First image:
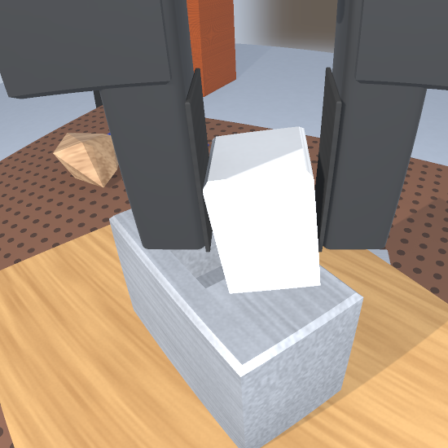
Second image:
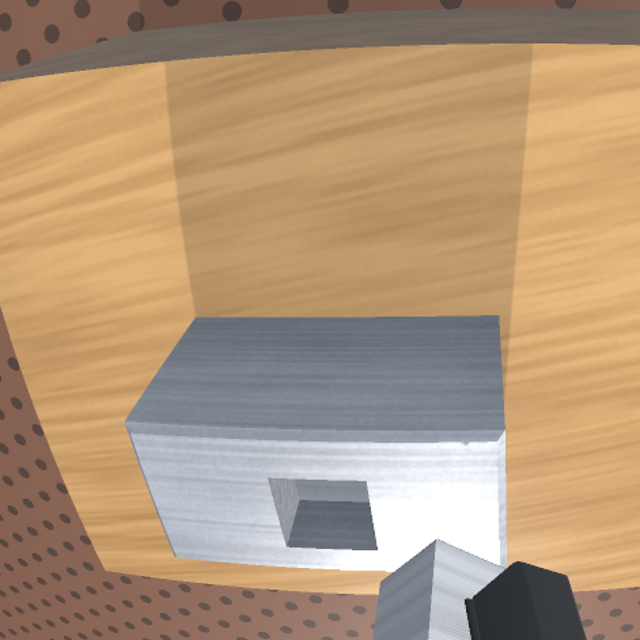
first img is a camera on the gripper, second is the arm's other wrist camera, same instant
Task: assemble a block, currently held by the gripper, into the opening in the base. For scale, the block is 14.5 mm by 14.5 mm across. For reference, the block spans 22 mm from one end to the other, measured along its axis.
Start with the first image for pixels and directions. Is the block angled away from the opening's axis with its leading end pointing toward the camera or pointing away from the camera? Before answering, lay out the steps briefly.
Leading end at (274, 261)
20 mm back along its center line: (258, 161)
If it were straight, that would be at (275, 156)
The difference has a component of 2.9 px toward the camera
At about 3.16 px/mm, that's 2.9 / 3.16 = 0.9 mm
Its back end leans asin(0.9 / 20) = 3° that way, so its leading end points away from the camera
=> away

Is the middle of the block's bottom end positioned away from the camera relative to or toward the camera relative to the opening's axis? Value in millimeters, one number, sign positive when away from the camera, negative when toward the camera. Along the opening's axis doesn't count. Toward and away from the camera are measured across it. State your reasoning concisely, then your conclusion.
The first image: leading end at (274, 261), opening at (216, 254)
The second image: leading end at (450, 575), opening at (324, 516)
Let g be the gap along the axis, d the offset away from the first image's camera, and s the offset to the right in the first image
s ≈ 11.1 mm
In the first image it looks -2.2 mm out along the axis: 0.77 g + 0.63 d - 0.05 s = -2.2
In the second image it looks 19.3 mm across the axis (right is positive): -0.96 d + 0.27 s = 19.3
Solving: g = 11.8 mm, d = -17.0 mm
=> -17.0

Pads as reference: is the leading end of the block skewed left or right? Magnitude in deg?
right, 7 degrees

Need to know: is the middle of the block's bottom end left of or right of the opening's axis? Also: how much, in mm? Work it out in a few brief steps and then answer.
Leading end at (274, 261), opening at (216, 254)
Gap along the axis ≈ 11.6 mm
Pushed straight in, it lands at (273, 308)
Its miss has a component of 54.1 px right
Scale that way ≈ 4.9 px/mm
Offset = 54.1 / 4.9 = 11.0 mm
=> right, 11.0 mm

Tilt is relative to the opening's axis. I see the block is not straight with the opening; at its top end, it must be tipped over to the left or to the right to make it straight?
It must be tipped to the right.

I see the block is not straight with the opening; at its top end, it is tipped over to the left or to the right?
It is tipped to the left.
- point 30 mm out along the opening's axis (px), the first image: (206, 126)
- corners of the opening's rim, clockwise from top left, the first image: (169, 250), (226, 225), (266, 258), (205, 288)
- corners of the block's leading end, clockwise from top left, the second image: (388, 577), (438, 538), (514, 571), (461, 606)
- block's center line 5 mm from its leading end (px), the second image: (448, 604)
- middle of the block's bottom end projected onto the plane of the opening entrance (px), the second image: (452, 519)

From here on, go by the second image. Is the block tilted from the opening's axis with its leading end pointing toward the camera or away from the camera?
toward
